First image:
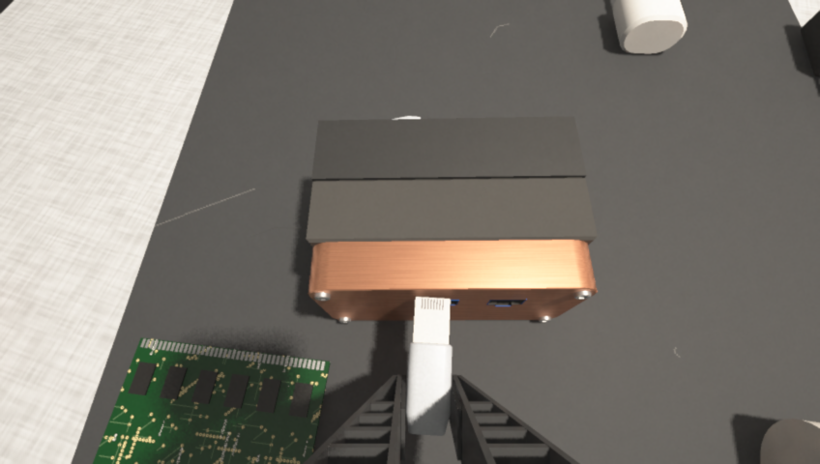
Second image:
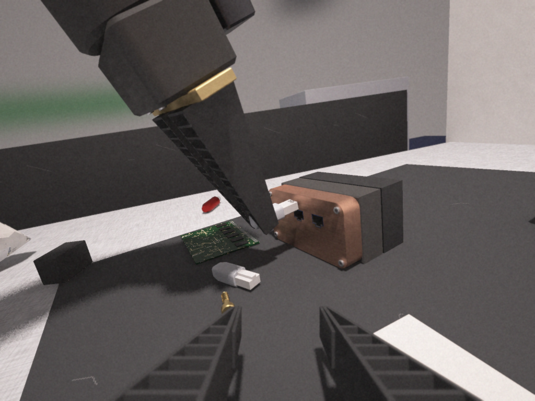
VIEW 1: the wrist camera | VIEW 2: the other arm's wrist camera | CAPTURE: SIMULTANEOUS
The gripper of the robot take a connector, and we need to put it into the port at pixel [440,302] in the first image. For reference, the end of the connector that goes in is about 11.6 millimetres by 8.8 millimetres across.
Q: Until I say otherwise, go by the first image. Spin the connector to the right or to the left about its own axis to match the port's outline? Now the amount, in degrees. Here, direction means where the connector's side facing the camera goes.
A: 1° left

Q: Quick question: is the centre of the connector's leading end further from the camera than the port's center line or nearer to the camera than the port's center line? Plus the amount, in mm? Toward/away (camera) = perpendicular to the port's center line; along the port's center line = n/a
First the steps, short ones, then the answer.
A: The first image: tip at [432, 298], port at [440, 302]
The second image: tip at [294, 204], port at [298, 214]
Let g be the gap along the axis, d the offset away from the first image's camera, and s the offset to the right in the first image
s ≈ -2.9 mm
In the first image it looks -1.3 mm out along the axis: 0.97 g + 0.23 d = -1.3
In the second image it looks -9.6 mm across the axis (down is positive): 0.93 d + 0.36 s = -9.6
Solving: g = 0.8 mm, d = -9.2 mm
=> 9.2 mm nearer

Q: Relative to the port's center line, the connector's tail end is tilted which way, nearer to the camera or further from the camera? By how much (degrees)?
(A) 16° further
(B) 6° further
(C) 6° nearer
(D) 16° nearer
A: B

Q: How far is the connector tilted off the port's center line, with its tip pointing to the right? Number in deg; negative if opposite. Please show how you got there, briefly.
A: Tip at [432, 298]
30 mm back along its center line: [428, 392]
If it were straight, that would be at [434, 392]
The difference has a component of 6.5 px to the left
At about 3.14 px/mm, that's 6.5 / 3.14 = 2.1 mm
Its tail end leans asin(2.1 / 30) = 4° that way, so its tip points to the right
=> 4

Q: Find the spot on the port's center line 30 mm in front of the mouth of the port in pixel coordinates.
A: [443, 390]

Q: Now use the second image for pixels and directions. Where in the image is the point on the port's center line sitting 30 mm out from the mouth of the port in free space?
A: [270, 224]

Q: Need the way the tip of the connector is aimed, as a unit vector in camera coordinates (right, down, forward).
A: [0.84, -0.36, 0.40]

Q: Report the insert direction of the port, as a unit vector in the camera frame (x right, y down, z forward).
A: [0.83, -0.27, 0.49]

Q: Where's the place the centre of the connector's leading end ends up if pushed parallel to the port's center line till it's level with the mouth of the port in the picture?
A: [294, 203]

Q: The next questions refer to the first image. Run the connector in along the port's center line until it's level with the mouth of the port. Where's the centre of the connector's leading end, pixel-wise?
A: [432, 296]
